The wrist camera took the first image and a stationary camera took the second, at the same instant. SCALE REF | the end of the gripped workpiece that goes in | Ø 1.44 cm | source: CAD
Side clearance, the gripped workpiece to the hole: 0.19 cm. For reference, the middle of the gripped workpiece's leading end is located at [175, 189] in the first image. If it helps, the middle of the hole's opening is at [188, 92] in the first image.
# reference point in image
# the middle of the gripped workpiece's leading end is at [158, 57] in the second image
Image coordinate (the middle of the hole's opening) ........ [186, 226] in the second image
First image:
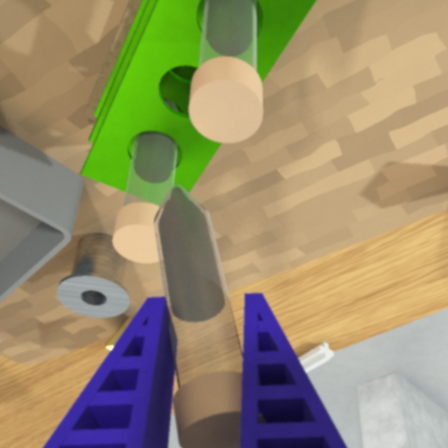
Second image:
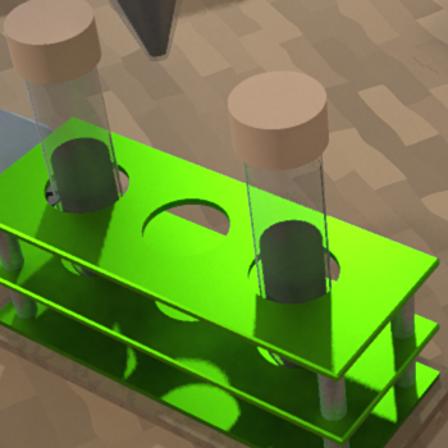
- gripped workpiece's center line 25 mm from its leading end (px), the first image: [188, 256]
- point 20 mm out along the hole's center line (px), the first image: [184, 135]
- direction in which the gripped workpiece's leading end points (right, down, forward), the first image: [-0.23, -0.78, 0.59]
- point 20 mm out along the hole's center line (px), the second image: [172, 148]
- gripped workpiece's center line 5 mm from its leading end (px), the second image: [154, 31]
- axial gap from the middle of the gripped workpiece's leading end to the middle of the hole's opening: 41 mm
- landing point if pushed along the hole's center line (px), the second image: [187, 229]
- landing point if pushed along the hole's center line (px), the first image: [185, 94]

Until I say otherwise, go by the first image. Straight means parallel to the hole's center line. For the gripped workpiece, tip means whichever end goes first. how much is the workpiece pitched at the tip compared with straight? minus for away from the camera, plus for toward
-6°

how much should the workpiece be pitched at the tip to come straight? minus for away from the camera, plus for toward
+6°

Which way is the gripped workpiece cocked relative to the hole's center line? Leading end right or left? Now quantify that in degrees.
11 degrees left

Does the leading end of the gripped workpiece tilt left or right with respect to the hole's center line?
left
